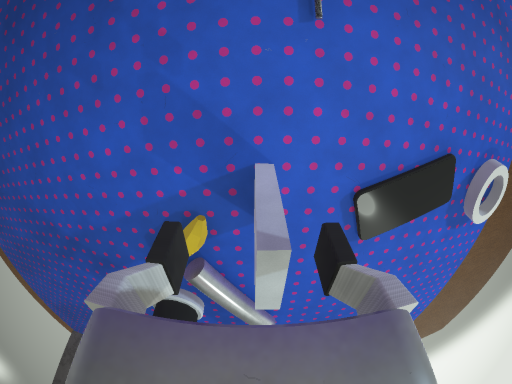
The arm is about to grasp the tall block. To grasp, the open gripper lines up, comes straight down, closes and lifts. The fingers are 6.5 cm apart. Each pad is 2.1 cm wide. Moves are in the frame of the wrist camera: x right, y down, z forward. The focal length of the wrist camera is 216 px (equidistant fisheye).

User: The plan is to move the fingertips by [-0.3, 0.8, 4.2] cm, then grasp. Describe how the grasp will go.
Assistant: It's held firmly, and lifts cleanly.
